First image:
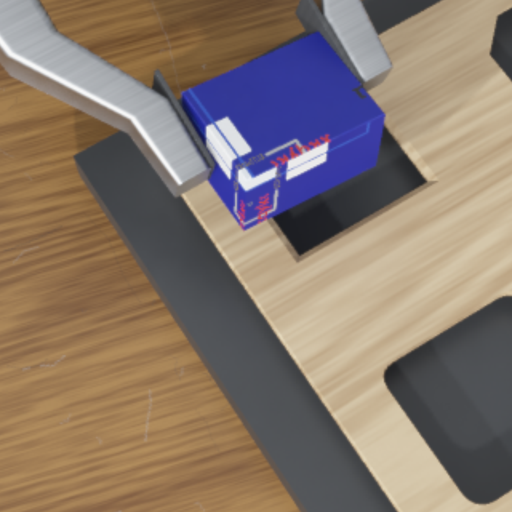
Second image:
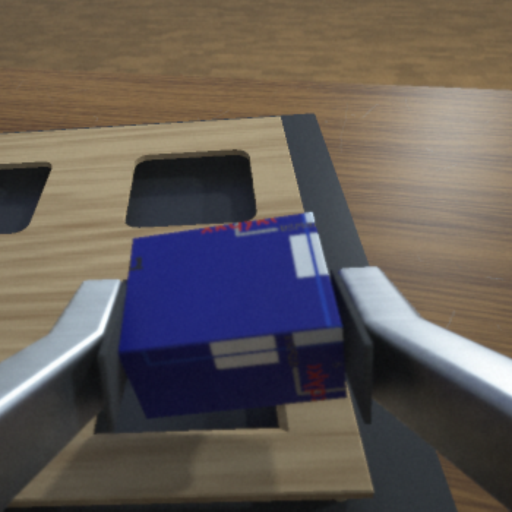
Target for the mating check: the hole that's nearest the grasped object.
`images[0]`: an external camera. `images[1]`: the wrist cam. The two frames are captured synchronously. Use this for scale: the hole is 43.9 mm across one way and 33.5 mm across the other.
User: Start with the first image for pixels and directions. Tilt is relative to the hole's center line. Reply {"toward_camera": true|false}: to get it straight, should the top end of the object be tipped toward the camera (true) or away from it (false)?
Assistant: {"toward_camera": true}
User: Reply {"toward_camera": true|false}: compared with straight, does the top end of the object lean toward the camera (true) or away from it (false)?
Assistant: {"toward_camera": false}
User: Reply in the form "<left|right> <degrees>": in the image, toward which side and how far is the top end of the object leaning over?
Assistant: right 5
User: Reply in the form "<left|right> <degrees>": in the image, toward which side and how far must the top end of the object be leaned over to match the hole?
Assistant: left 5
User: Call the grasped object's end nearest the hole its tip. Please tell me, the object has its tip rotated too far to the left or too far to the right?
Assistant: Too far to the left.
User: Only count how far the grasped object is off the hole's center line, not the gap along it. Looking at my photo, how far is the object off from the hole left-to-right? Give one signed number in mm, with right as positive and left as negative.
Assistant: -15 mm
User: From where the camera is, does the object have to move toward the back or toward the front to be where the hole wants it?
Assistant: back
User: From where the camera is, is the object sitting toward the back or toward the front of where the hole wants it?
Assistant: front
